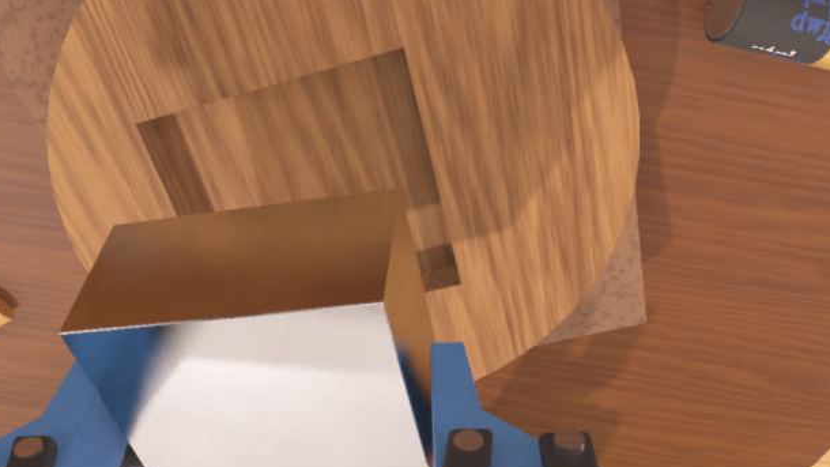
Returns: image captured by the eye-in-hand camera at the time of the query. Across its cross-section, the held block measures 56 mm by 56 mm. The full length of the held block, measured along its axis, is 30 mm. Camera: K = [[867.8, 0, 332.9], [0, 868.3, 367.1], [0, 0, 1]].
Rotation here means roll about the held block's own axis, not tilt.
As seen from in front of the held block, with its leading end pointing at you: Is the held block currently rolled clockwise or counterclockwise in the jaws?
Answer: clockwise

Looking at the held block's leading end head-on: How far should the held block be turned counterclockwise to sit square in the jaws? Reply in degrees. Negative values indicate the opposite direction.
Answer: 9

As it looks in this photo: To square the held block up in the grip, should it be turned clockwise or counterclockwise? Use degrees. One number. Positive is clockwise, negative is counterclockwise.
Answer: 9
